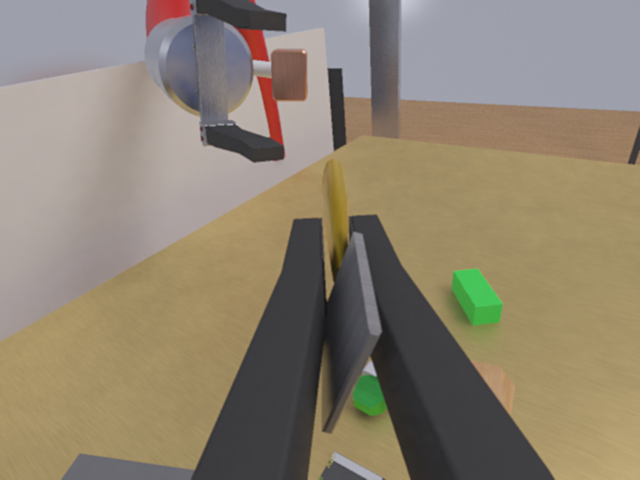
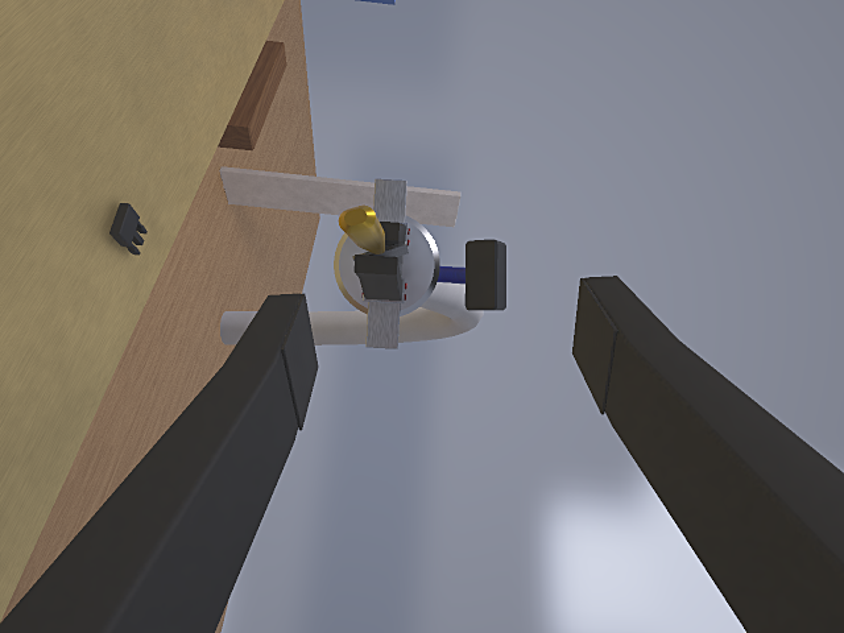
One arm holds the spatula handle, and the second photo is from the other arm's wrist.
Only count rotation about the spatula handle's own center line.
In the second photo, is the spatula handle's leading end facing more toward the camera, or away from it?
Toward
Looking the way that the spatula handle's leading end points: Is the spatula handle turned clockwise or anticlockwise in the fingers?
Clockwise
